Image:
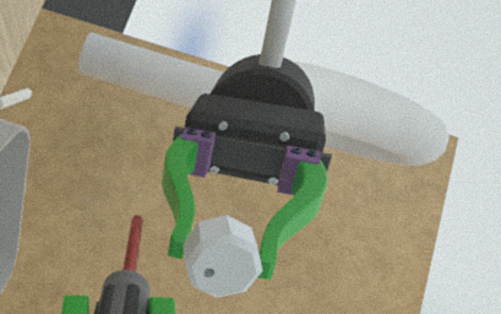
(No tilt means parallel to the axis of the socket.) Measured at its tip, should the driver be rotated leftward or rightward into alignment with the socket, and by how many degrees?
Leftward, 2°

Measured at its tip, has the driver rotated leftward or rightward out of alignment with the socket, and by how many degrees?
Rightward, 2°

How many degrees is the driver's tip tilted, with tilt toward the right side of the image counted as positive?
2°

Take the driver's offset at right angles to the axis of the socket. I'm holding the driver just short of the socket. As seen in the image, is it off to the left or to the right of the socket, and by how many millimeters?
To the left, 24.4 mm

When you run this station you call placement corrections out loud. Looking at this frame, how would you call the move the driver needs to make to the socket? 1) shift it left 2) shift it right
2

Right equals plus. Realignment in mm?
24.4 mm

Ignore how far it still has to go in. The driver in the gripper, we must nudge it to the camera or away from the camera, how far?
Away from the camera, 24.5 mm.

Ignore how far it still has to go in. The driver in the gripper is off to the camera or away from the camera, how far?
To the camera, 24.5 mm.
